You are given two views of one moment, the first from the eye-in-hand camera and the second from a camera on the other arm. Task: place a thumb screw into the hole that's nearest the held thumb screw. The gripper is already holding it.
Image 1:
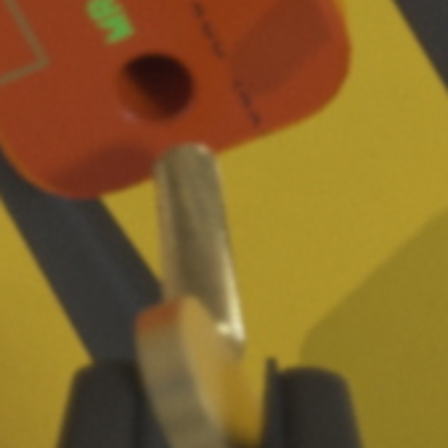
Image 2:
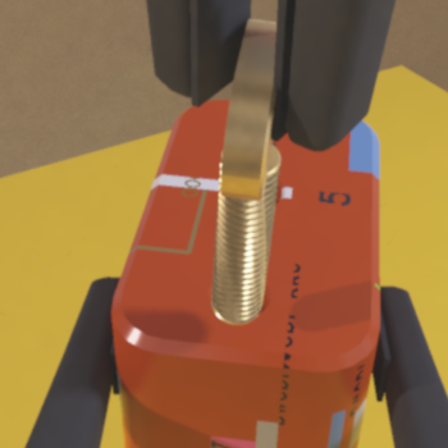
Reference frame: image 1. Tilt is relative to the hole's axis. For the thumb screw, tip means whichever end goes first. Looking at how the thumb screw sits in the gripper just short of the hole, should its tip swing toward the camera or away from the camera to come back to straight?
Its tip should swing 3° away from the camera.
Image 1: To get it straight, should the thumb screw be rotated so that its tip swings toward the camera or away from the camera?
Away from the camera
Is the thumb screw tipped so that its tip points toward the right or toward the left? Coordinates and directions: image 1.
Its tip points toward the left.
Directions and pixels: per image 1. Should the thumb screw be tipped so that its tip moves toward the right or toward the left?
Its tip should move toward the right.
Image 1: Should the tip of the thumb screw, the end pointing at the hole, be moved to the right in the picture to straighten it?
Yes
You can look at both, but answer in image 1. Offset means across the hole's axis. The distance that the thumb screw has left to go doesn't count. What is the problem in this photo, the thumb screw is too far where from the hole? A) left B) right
B
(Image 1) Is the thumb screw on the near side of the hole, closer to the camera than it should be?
No
